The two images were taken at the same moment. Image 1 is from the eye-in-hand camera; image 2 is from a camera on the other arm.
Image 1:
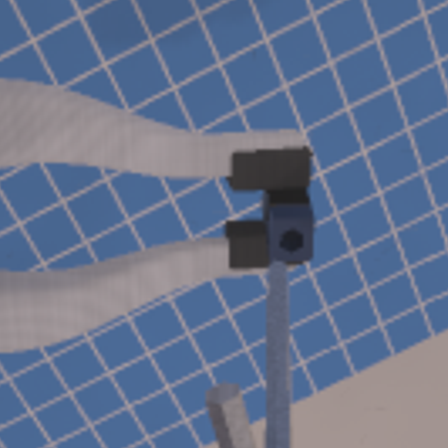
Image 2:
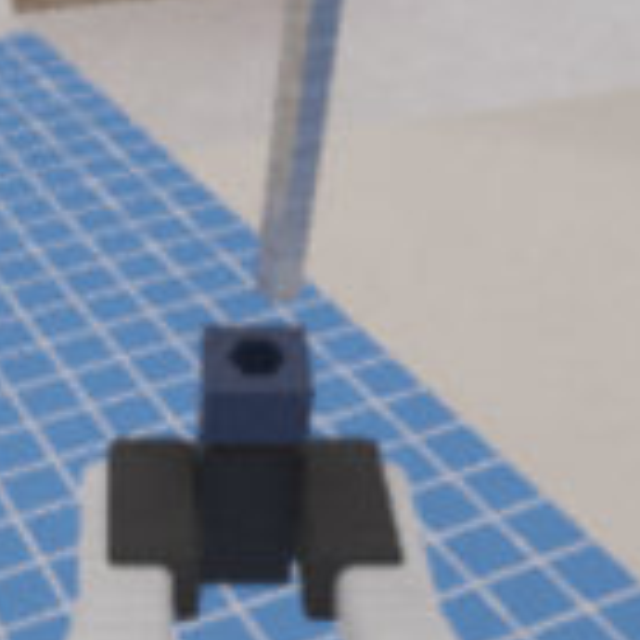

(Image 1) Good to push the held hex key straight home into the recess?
Not yet. Swing the held hex key's tail end 4° to the right, pivoting on its tip. Roll it 15° clockwise, as seen from its tail end. Shift the held hex key 0.32 cm to the right. Then guide it straight in.
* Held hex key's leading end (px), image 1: (277, 269)
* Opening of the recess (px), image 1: (292, 240)
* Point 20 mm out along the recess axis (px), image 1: (303, 295)
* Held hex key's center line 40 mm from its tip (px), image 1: (278, 409)
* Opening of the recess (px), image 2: (256, 357)
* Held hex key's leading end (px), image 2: (278, 287)
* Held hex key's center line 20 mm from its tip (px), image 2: (310, 42)
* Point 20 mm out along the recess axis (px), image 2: (275, 132)
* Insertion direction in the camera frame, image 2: [0.02, 0.73, 0.68]
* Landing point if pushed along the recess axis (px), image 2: (269, 386)
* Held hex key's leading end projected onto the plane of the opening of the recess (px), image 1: (273, 244)
